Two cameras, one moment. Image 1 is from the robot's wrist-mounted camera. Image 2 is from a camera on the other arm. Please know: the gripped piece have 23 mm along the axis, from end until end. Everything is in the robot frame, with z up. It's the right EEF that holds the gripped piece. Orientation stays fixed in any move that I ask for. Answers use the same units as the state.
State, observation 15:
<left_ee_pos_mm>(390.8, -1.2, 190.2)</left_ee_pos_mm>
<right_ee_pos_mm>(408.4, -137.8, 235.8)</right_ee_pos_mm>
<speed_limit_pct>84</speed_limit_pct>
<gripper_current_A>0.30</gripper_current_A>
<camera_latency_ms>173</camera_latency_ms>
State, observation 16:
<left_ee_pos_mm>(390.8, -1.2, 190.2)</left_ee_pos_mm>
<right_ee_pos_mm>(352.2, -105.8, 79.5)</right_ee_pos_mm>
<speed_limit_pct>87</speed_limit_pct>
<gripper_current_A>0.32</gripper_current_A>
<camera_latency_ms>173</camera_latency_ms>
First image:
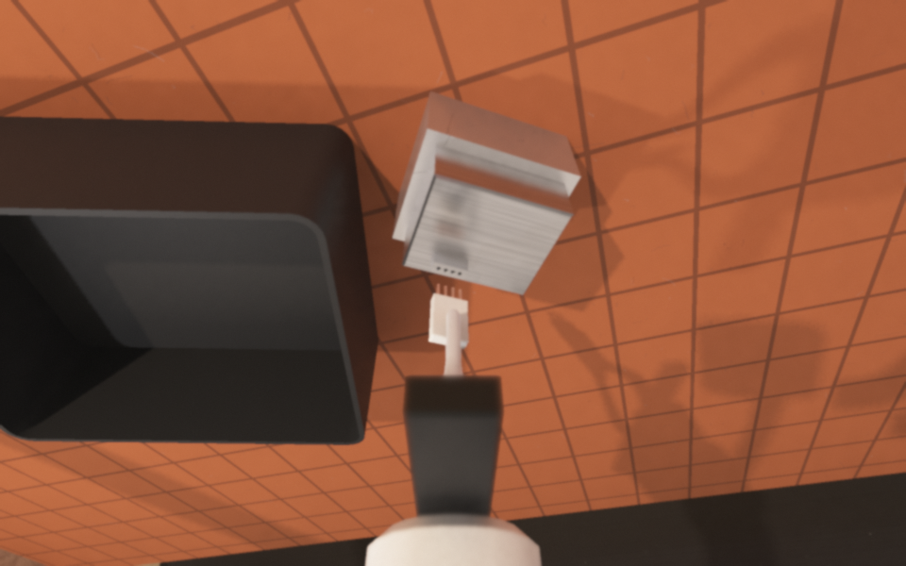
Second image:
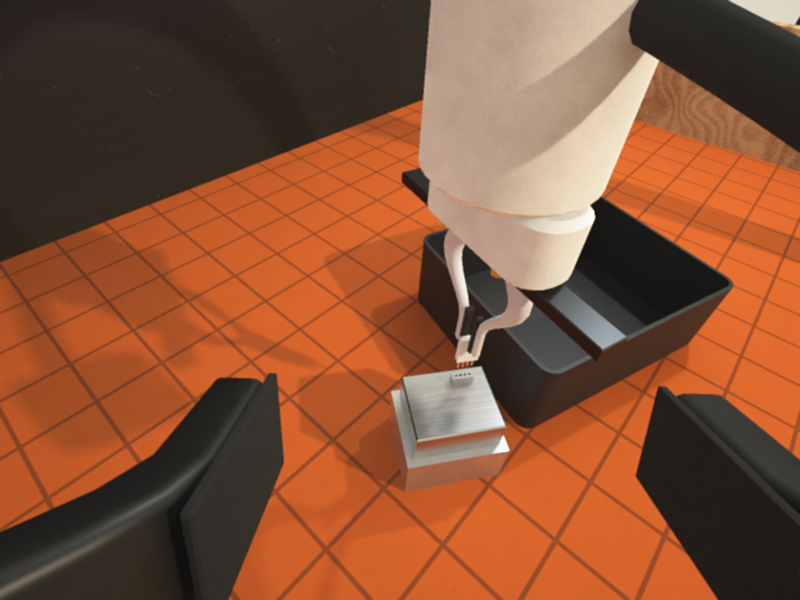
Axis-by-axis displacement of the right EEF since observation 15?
(-56.2, 32.0, -156.3)

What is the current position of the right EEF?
(352.2, -105.8, 79.5)

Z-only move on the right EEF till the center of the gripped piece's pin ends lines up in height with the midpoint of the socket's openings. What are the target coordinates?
(352.2, -105.8, 71.6)

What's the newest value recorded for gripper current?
0.32 A
